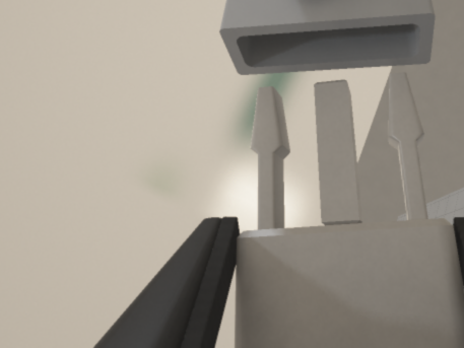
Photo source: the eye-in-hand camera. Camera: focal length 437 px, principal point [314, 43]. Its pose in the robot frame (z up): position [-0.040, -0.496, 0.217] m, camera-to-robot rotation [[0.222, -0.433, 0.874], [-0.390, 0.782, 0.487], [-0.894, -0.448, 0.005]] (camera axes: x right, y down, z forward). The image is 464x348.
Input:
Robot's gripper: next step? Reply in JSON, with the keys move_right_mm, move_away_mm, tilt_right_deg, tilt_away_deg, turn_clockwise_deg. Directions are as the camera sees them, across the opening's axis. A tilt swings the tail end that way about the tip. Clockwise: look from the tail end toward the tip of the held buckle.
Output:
{"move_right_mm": -0.8, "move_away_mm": -9.4, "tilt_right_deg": -4, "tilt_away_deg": -16, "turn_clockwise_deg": 2}
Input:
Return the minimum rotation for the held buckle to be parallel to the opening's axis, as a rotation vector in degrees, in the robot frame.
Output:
[-1, 10, 13]
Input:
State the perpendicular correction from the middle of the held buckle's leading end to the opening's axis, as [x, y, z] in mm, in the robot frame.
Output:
[-3.8, -7.8, 3.7]
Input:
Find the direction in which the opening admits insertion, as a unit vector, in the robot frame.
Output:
[0.90, -0.29, 0.33]
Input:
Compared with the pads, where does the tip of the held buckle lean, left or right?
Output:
Left
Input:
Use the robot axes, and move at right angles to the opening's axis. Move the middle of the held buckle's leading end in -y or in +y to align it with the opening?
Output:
-y
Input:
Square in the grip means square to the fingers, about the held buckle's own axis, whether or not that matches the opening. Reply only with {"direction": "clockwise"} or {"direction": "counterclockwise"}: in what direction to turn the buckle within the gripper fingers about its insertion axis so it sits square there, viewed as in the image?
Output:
{"direction": "clockwise"}
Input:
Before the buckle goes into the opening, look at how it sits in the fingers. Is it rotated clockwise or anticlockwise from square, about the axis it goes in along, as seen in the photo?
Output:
It's rotated anticlockwise from square.
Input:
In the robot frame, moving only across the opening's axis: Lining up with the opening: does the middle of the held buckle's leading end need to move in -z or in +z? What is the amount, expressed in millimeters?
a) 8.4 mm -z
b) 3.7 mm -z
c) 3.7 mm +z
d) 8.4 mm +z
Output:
c
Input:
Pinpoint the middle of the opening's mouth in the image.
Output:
[328, 47]
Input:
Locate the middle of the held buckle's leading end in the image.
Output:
[332, 86]
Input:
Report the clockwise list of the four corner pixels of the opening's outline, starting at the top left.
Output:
[234, 36], [420, 23], [418, 56], [246, 67]
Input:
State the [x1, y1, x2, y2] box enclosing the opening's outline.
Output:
[234, 23, 420, 67]
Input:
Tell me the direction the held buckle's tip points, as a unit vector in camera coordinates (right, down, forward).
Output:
[-0.05, -0.91, 0.42]
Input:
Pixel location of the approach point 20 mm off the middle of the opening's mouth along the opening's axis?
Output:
[327, 158]
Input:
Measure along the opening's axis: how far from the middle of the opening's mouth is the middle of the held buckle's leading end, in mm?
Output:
1.5 mm
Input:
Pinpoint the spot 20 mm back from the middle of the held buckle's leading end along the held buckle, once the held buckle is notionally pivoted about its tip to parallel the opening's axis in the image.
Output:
[333, 196]
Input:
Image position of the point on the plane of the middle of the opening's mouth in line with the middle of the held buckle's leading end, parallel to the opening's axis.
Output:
[332, 80]
